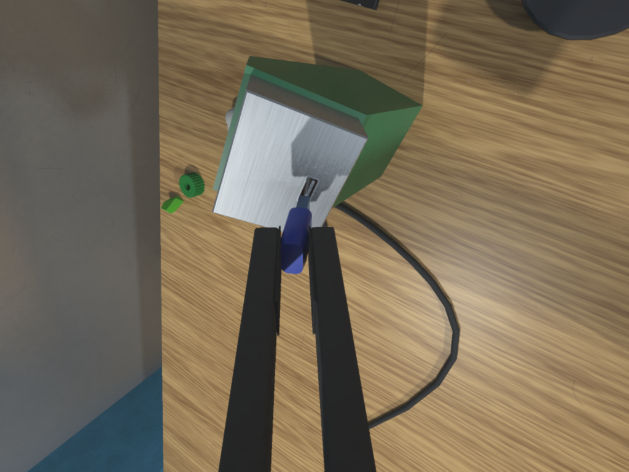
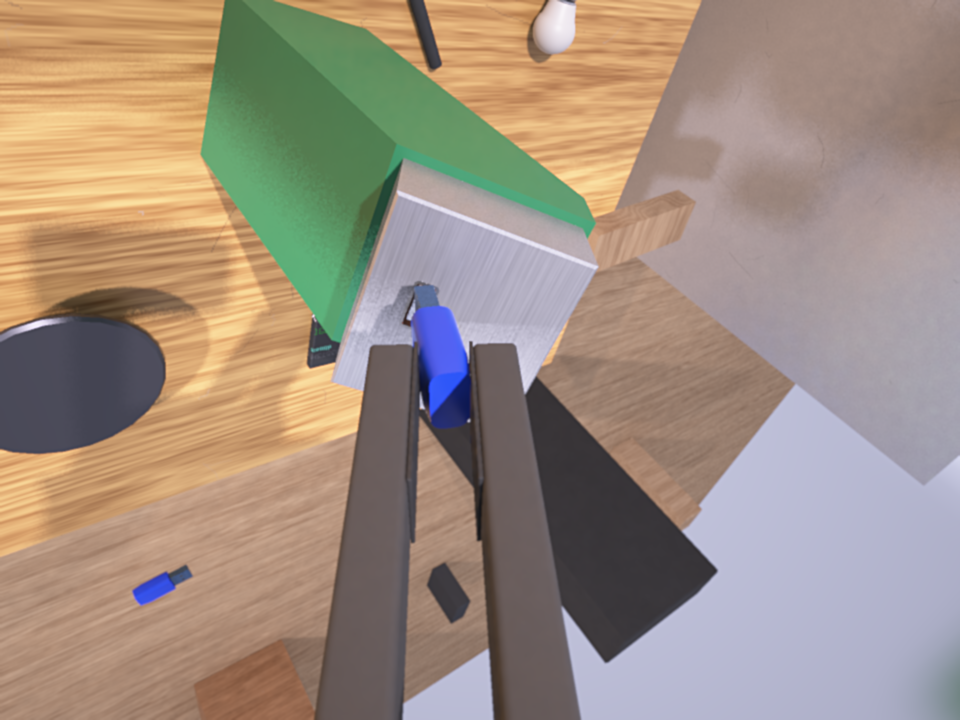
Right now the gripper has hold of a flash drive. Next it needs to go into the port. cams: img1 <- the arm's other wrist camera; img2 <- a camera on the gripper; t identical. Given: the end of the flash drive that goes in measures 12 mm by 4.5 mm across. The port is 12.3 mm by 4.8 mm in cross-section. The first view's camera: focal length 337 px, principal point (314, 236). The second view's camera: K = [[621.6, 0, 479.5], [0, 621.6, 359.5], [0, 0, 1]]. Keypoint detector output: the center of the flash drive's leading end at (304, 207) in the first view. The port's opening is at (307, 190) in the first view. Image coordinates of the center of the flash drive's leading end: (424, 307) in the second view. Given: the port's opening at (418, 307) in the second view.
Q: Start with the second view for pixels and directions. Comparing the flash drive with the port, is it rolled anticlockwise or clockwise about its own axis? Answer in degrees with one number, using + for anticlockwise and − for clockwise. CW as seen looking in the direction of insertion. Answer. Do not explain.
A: 21
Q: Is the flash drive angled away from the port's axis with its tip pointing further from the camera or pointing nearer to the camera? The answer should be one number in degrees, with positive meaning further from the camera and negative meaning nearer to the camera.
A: 0
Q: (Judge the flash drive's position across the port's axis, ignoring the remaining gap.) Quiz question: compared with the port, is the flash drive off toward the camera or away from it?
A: Toward it
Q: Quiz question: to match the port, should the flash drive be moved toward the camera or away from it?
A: Away from it
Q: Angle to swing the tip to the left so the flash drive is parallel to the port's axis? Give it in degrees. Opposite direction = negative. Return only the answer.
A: -11
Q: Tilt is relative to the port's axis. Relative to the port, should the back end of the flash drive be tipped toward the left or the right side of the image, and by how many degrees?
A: Toward the left side, 11 degrees
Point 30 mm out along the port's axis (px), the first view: (312, 231)
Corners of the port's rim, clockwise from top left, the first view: (307, 176), (318, 180), (307, 203), (297, 199)
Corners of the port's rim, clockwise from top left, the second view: (417, 283), (436, 289), (419, 329), (401, 323)
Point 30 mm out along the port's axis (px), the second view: (411, 381)
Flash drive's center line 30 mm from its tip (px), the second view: (446, 388)
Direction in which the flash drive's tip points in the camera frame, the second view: [-0.21, -0.58, 0.78]
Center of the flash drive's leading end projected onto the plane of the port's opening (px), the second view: (425, 292)
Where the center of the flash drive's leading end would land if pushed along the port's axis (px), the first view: (303, 198)
